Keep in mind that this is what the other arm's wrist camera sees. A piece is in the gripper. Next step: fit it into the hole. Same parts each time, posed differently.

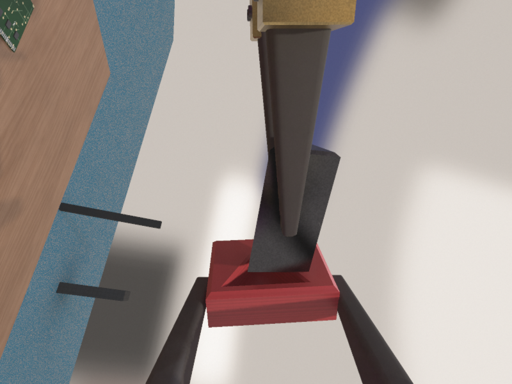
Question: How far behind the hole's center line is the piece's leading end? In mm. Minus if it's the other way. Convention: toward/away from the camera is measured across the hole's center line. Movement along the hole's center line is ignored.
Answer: 0.6
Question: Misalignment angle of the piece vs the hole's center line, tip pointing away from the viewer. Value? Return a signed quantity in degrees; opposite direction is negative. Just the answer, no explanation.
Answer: -2
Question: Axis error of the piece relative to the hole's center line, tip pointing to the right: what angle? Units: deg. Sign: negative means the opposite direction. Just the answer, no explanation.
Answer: -10
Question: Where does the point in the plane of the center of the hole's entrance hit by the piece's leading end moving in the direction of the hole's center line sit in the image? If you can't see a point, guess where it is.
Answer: (273, 267)
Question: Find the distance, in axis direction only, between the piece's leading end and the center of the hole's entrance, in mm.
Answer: 2.3 mm

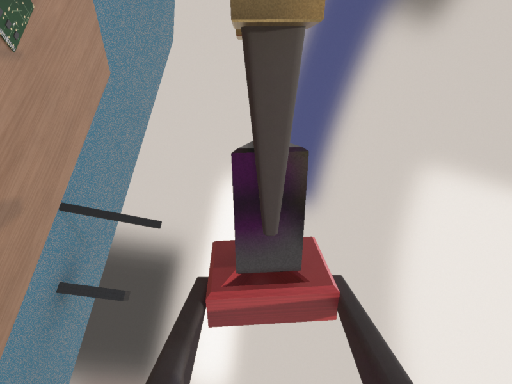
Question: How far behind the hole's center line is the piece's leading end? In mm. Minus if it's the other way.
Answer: 0.2
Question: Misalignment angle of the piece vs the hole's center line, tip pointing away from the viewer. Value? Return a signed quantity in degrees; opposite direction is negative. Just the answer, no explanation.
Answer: 0
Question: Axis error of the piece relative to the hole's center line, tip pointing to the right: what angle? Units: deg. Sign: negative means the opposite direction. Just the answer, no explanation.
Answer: 0
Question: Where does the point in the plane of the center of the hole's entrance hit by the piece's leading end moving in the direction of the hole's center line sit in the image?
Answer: (267, 267)
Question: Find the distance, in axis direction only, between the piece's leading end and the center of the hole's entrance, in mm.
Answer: 2.5 mm

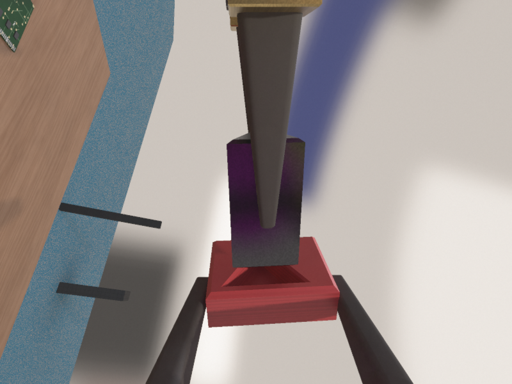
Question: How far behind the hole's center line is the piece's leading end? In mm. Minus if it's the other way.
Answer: 0.0
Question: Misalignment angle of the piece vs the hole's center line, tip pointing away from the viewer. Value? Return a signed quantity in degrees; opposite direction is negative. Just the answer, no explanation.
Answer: 0
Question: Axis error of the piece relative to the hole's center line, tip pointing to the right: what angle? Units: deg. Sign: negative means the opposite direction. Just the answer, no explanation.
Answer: 0
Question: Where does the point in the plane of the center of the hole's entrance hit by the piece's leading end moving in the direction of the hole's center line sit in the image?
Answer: (263, 268)
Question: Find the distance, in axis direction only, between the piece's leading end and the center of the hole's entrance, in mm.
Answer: 5.5 mm

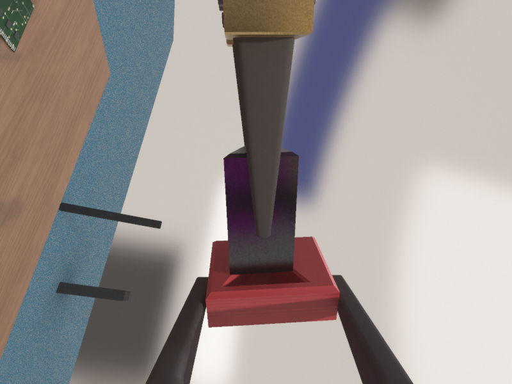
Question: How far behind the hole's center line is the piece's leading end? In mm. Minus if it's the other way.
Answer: 2.5
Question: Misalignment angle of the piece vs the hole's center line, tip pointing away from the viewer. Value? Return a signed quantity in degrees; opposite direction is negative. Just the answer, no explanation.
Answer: 0
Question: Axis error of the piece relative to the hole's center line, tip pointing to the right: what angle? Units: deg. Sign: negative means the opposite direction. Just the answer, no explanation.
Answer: 0
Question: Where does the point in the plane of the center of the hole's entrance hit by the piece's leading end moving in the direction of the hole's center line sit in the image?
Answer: (260, 264)
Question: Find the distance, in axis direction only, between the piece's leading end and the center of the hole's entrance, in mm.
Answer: 0.2 mm

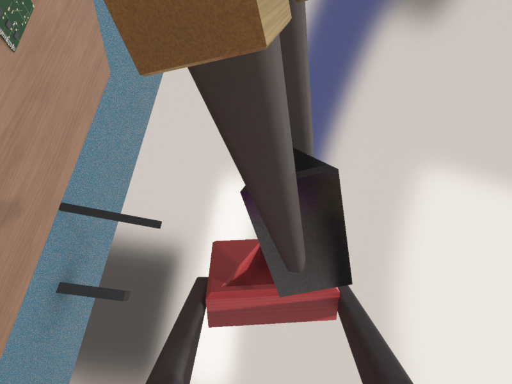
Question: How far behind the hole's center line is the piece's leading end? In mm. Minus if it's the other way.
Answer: -10.7
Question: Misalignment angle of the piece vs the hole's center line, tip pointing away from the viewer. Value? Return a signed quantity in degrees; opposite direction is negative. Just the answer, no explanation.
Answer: 15
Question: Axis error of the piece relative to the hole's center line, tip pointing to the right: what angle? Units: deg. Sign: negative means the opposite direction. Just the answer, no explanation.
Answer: 13
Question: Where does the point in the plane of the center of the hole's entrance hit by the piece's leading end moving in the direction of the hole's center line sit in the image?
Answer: (311, 289)
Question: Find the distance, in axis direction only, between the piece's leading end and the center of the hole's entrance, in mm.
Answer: 6.3 mm

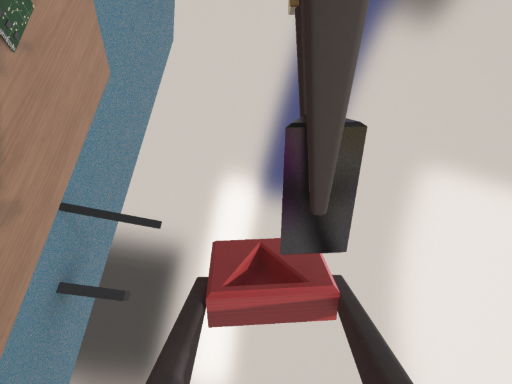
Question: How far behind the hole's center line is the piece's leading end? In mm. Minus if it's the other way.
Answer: 2.3
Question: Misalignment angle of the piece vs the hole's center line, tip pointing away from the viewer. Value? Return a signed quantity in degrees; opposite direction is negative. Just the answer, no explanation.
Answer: 3
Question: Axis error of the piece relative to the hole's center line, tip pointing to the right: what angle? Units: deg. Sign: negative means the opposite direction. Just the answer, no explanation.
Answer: -1
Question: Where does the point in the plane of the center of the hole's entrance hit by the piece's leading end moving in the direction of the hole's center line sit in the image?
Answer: (307, 267)
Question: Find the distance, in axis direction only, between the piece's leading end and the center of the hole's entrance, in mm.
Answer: 11.5 mm

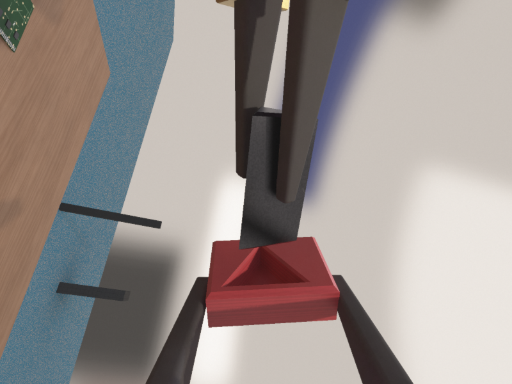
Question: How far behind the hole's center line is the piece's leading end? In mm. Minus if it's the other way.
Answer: 2.7
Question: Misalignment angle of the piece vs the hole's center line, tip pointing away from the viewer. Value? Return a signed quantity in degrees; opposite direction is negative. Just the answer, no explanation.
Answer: -3
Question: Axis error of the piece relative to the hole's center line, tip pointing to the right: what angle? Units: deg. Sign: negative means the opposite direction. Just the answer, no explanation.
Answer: -7
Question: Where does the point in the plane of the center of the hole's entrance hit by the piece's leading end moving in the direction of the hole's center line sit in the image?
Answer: (260, 264)
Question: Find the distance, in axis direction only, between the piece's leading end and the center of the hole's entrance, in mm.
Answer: 13.0 mm

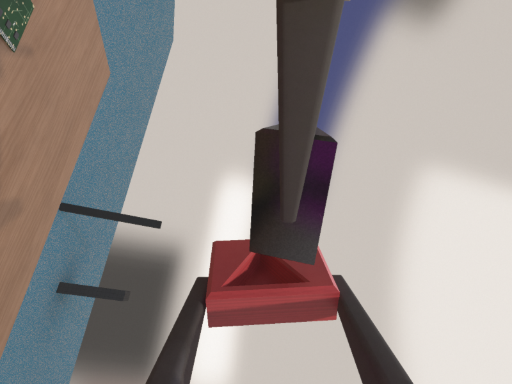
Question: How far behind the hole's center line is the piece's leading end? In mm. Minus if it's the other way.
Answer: 1.3
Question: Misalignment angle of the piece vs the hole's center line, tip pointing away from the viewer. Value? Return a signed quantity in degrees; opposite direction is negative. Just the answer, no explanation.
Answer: 5
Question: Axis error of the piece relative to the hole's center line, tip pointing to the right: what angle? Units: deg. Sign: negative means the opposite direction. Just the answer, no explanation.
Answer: -4
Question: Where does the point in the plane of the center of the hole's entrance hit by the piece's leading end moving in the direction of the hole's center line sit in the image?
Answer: (283, 266)
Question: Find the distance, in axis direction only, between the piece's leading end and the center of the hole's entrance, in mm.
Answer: 9.0 mm
